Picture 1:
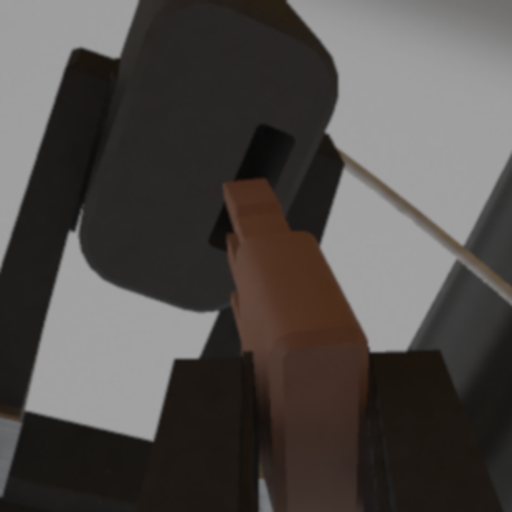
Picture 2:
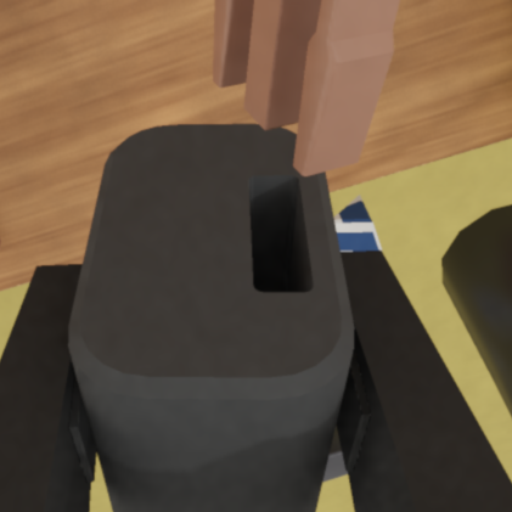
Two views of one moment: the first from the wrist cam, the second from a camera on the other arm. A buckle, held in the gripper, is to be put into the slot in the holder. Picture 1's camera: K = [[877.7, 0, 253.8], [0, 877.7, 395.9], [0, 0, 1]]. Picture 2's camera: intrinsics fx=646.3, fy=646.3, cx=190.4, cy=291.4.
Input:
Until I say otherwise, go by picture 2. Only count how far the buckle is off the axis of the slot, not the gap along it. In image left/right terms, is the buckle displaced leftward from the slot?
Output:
Yes
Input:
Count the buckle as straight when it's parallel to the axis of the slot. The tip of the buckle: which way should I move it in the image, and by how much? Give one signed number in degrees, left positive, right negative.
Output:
-4°
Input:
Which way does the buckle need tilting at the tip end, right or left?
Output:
Right
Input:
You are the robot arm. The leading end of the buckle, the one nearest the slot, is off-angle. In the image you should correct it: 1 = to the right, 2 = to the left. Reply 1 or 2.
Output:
1
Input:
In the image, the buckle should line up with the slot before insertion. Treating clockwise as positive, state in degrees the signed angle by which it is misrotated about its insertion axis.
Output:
-27°
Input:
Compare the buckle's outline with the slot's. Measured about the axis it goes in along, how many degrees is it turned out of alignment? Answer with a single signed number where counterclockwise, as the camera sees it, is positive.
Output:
+27 degrees
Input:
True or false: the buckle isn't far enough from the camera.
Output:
True
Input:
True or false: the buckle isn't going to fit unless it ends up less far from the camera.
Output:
False
